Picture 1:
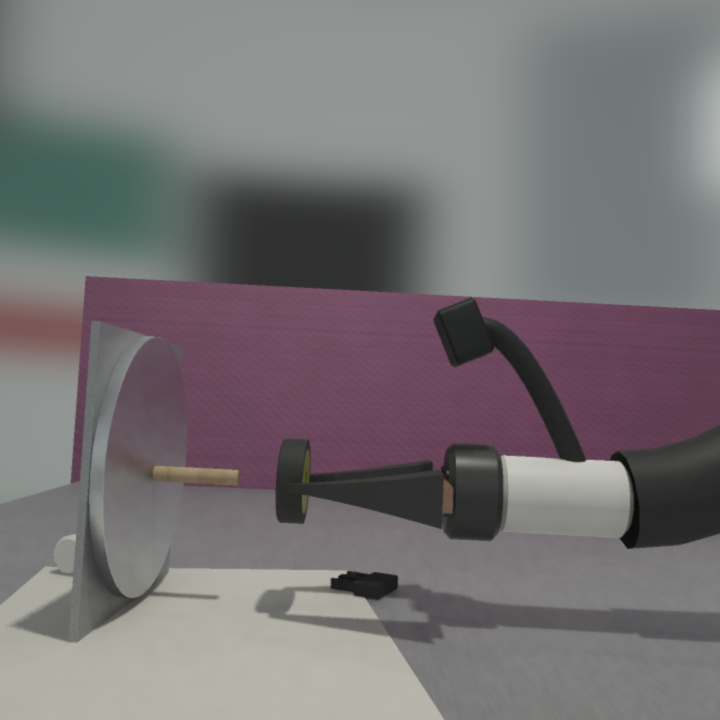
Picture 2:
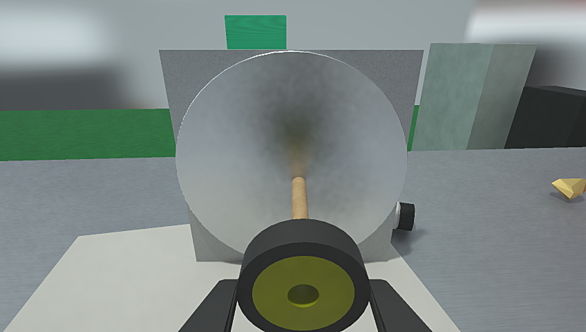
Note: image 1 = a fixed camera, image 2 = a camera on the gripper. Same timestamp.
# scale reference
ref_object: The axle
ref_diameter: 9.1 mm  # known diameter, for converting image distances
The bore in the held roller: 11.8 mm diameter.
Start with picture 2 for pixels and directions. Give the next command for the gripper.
It's lined up and straight, so slide it straight on.
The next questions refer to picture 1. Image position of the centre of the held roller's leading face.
(281, 480)
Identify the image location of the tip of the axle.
(238, 477)
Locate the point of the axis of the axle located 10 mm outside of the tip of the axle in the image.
(255, 478)
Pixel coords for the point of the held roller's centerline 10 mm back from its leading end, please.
(298, 480)
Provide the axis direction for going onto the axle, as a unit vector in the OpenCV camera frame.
[-1.00, -0.05, 0.04]
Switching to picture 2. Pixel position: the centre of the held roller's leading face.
(302, 267)
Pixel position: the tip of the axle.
(300, 229)
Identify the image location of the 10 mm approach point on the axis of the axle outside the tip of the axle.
(301, 242)
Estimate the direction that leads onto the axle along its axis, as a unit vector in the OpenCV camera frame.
[0.00, -0.41, 0.91]
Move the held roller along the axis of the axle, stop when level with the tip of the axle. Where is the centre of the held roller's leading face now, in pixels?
(300, 229)
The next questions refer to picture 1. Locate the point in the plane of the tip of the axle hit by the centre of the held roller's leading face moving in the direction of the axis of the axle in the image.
(238, 477)
